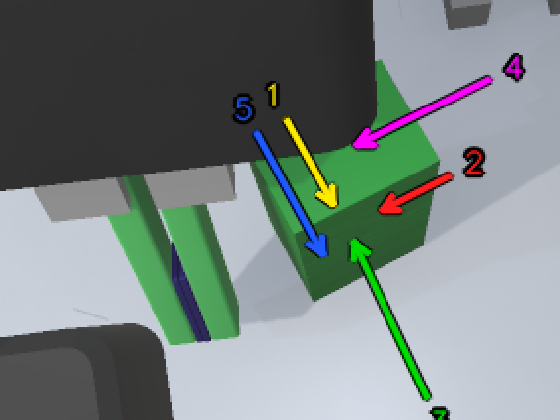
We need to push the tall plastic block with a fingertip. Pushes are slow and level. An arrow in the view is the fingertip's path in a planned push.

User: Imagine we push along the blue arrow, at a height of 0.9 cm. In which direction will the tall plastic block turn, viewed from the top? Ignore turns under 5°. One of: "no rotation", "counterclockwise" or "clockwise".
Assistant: counterclockwise
